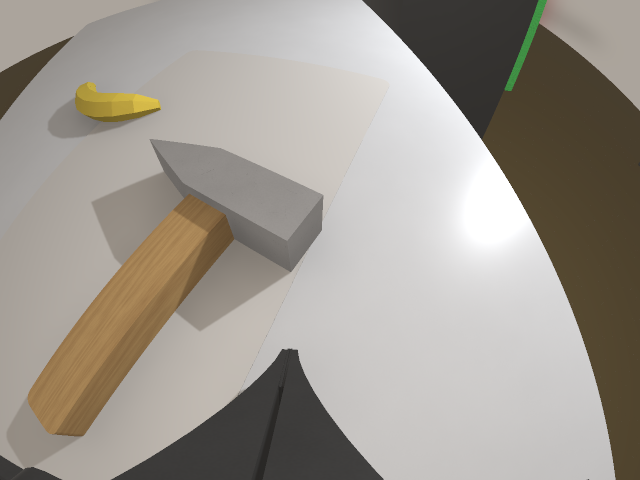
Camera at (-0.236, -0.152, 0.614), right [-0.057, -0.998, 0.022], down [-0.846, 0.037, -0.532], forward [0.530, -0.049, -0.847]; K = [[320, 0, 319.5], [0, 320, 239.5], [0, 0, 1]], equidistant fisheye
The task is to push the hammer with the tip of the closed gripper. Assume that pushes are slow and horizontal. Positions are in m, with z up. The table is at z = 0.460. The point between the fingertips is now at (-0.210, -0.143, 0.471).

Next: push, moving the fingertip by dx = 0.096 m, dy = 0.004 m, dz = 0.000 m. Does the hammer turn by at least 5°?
Yes
